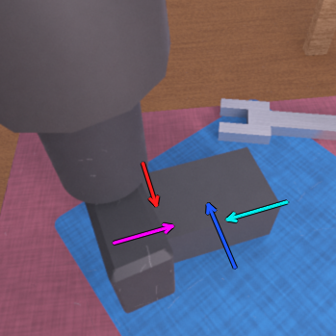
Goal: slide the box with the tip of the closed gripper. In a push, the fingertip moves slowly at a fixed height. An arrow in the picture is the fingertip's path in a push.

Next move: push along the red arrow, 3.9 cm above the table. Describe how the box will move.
It slides, and turns counterclockwise by about 25° (seen from above).
